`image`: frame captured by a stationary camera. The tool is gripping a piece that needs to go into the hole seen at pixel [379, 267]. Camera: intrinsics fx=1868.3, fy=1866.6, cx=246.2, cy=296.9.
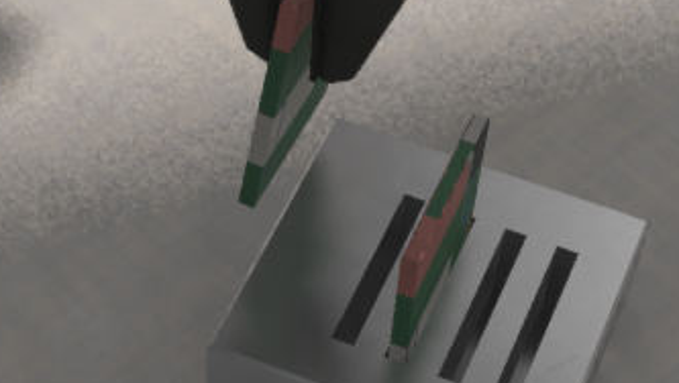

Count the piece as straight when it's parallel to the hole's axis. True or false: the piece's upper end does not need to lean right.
true

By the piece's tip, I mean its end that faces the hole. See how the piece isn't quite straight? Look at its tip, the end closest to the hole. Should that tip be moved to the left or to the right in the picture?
Right

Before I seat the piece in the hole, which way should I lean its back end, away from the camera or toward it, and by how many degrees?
Toward the camera, by 5 degrees.

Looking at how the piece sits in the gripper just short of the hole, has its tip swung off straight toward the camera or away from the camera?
Its tip has swung 5° toward the camera.

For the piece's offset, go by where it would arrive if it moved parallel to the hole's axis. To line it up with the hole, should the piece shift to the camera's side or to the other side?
the camera's side

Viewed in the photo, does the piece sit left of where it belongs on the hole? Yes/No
Yes

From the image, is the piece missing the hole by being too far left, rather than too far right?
Yes

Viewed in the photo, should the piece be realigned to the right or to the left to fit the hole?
Right
